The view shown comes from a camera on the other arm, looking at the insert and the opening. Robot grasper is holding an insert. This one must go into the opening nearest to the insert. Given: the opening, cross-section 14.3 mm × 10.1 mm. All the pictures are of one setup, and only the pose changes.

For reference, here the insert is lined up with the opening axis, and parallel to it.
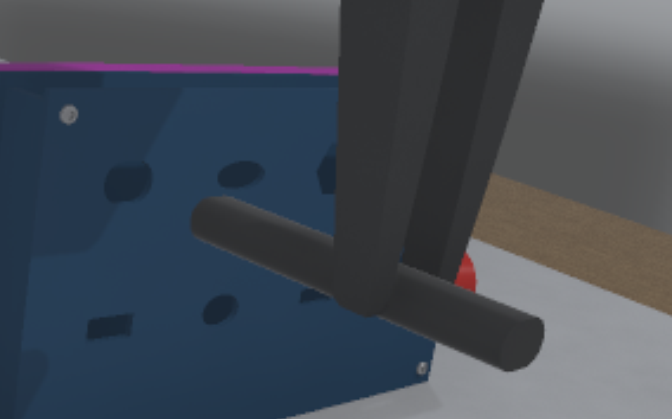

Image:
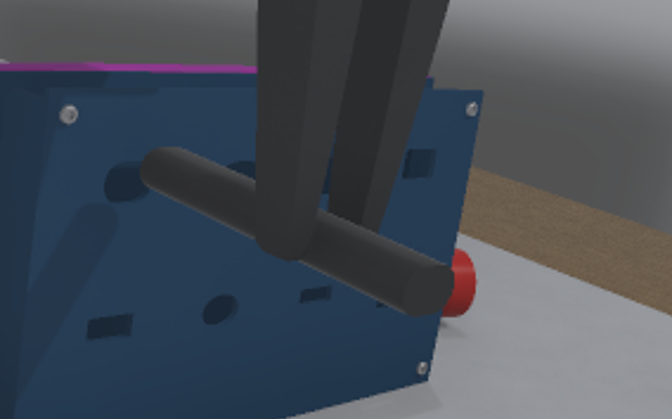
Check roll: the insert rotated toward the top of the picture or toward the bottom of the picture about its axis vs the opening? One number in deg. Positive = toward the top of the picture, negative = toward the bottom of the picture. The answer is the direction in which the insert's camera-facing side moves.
0
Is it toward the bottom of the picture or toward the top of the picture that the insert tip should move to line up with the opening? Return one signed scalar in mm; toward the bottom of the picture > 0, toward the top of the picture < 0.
+6.2
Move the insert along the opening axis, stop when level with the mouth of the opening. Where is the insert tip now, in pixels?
(134, 155)

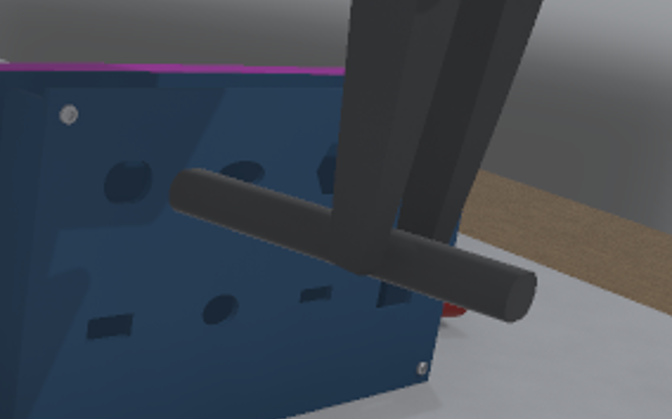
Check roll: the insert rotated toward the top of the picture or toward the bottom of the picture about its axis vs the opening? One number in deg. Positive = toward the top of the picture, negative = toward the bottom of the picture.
+2
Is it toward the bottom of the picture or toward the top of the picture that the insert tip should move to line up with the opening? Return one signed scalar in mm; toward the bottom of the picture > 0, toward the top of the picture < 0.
+3.5
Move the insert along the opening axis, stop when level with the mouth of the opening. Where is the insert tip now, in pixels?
(132, 167)
